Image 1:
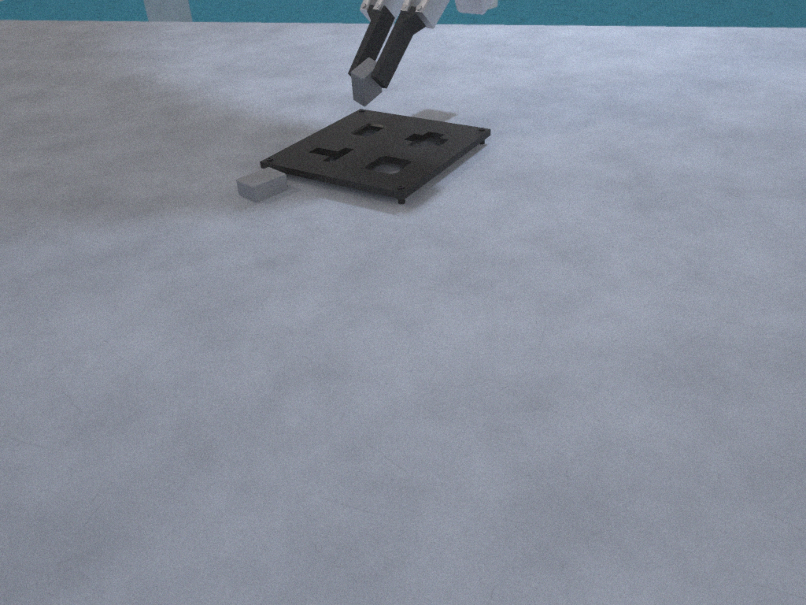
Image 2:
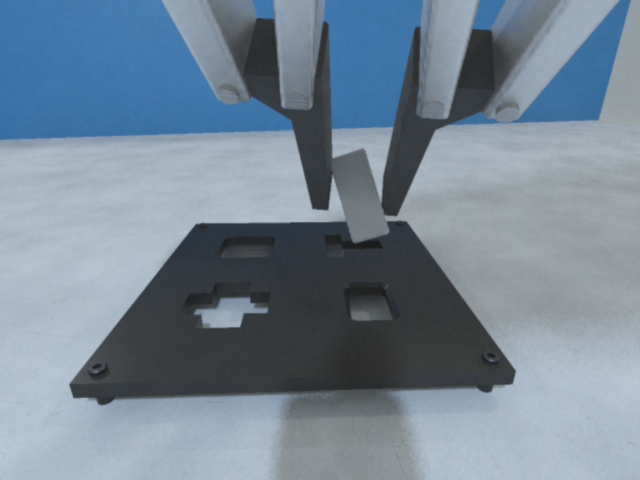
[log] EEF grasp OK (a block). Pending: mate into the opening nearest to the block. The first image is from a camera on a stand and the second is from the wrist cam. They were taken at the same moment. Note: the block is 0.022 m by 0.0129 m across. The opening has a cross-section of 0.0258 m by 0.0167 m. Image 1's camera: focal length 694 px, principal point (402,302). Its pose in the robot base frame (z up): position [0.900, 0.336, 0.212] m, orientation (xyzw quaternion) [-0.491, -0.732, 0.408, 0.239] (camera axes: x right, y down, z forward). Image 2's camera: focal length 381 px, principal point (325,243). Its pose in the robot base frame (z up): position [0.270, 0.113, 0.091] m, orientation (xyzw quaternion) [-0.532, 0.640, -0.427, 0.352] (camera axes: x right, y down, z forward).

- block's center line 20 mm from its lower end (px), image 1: (366,77)
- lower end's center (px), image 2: (372,237)
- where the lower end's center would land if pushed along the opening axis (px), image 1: (370,129)
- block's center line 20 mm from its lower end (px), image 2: (356,184)
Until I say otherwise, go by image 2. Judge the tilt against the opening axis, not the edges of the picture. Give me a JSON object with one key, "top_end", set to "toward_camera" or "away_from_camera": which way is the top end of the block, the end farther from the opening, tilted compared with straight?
{"top_end": "away_from_camera"}
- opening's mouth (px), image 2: (369,299)
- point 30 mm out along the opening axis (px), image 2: (373,229)
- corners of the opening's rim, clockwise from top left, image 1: (351,133), (368,123), (384,126), (367,136)
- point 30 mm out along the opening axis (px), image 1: (365,94)
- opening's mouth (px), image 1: (368,129)
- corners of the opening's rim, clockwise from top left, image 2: (345,284), (384,283), (397,317), (352,318)
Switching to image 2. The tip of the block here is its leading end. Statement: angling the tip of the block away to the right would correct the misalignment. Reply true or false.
false
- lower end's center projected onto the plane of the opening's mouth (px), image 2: (368,302)
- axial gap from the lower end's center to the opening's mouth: 27.7 mm
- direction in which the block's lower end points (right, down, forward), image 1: [0.01, 0.49, 0.87]
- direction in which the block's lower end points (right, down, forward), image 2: [0.28, 0.96, 0.01]
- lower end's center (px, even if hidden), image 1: (367,96)
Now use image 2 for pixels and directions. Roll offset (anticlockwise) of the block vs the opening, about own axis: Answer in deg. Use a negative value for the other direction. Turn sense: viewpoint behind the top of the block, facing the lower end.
-8.8
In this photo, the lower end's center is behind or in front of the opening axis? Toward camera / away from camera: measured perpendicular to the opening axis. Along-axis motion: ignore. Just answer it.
in front
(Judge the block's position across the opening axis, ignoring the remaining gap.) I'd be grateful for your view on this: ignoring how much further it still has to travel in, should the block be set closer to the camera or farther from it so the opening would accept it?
farther
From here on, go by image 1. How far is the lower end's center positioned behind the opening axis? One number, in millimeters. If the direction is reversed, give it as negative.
1.3
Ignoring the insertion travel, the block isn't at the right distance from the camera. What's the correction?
Bring it closer to the camera.
